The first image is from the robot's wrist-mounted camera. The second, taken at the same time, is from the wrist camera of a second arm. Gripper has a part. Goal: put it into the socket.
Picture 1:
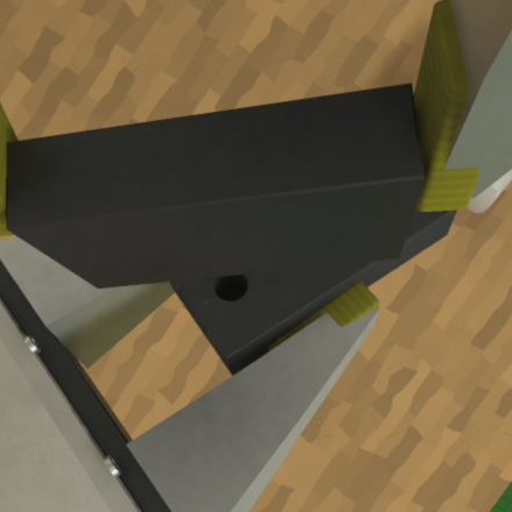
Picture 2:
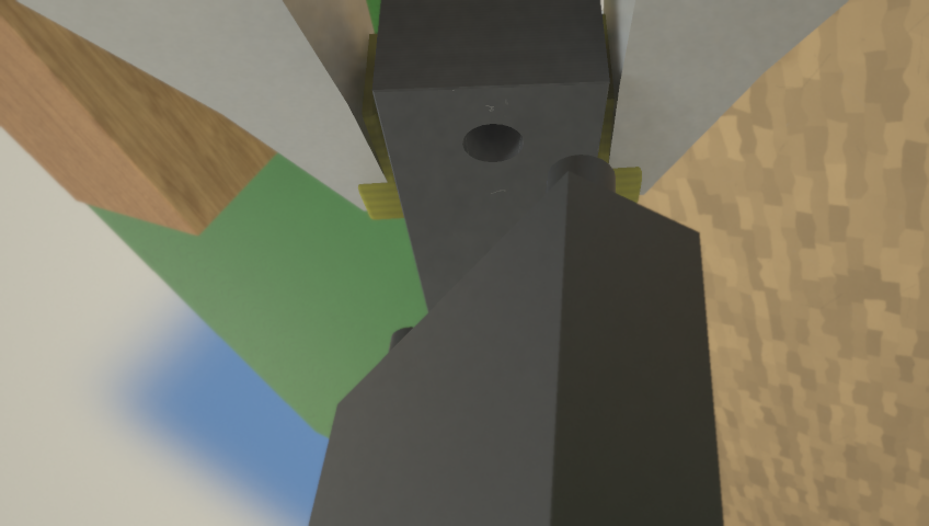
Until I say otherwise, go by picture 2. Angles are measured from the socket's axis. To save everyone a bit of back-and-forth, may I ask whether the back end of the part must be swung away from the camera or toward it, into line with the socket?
Away

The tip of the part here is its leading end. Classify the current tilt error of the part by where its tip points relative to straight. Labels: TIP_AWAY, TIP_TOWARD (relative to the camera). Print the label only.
TIP_AWAY

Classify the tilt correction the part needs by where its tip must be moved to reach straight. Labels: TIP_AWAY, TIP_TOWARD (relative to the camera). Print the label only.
TIP_TOWARD

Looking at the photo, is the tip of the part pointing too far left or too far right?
It's pointing too far right.

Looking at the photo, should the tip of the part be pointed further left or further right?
It should be pointed further left.

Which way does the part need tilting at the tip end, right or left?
Left

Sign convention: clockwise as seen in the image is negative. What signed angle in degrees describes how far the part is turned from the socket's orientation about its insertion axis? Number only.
-30

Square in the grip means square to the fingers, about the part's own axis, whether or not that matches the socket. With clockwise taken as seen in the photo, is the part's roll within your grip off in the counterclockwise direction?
Yes

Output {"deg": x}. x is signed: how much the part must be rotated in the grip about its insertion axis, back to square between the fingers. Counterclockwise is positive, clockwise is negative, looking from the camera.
{"deg": -2}

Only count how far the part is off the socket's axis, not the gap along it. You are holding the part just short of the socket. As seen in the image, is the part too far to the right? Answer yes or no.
No

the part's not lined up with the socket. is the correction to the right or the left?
to the right

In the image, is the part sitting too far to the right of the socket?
No

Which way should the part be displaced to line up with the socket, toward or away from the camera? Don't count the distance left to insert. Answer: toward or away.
away
